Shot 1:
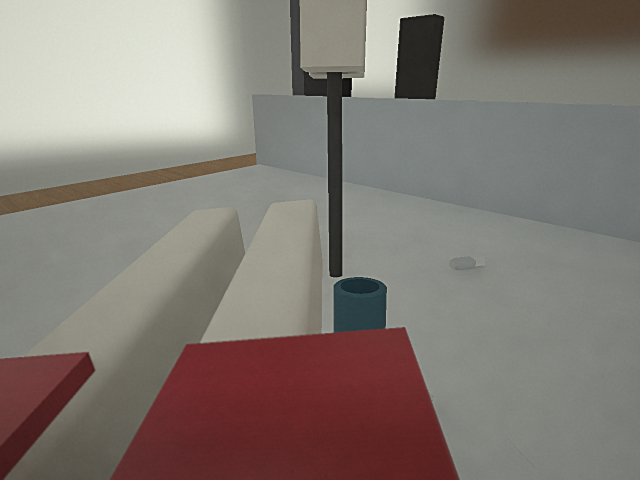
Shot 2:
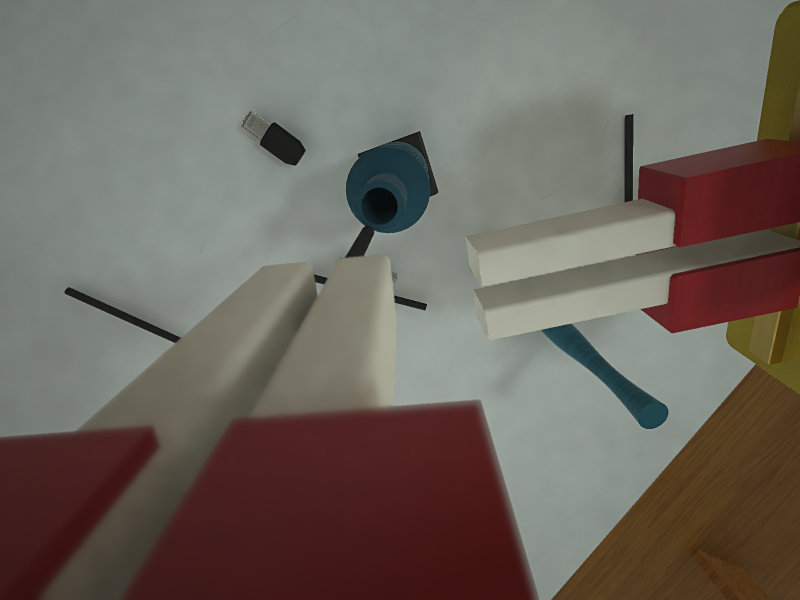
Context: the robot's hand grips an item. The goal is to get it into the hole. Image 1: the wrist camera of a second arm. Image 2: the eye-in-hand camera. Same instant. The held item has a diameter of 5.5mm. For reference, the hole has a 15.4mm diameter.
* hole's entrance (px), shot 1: (359, 286)
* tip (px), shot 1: (335, 275)
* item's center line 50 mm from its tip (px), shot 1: (334, 149)
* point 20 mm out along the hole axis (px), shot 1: (360, 236)
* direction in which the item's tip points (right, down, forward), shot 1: [0.02, 0.97, 0.25]
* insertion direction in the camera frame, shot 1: [0.02, 0.97, 0.25]
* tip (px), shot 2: (367, 232)
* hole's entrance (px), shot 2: (379, 206)
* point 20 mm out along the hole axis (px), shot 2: (374, 215)
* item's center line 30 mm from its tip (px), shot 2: (357, 251)
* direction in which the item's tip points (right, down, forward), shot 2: [0.05, -0.38, 0.93]
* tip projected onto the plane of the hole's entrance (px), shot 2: (368, 230)
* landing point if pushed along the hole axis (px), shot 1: (336, 280)

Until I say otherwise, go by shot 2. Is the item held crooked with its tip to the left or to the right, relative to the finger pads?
right

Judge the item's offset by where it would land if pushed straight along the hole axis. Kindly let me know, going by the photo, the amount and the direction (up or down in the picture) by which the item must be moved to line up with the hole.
Up, 10.4 mm

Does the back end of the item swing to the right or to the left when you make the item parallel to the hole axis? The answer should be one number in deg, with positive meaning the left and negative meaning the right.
0

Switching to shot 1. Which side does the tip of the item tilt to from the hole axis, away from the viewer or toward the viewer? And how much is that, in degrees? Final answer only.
0 degrees

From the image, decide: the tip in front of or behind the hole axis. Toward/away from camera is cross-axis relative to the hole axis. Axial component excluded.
behind
